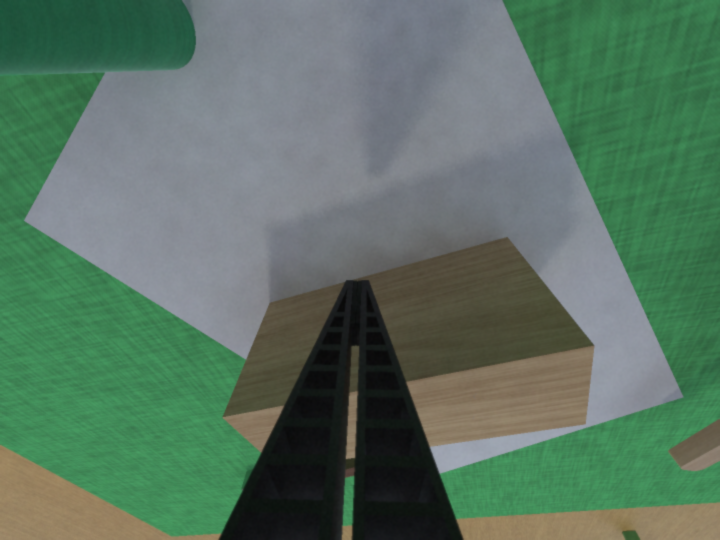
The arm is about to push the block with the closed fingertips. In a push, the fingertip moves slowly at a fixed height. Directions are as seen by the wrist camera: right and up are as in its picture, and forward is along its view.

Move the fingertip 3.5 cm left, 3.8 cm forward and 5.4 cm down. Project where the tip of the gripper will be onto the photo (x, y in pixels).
(302, 373)

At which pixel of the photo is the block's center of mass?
(394, 350)

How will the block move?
It slides, and turns counterclockwise by about 15° (seen from above).

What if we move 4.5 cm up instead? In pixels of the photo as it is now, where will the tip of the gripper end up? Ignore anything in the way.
(357, 198)

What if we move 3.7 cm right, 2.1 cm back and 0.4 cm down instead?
(443, 303)

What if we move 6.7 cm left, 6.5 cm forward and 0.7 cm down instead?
(263, 294)

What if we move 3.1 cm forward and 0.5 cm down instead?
(358, 295)
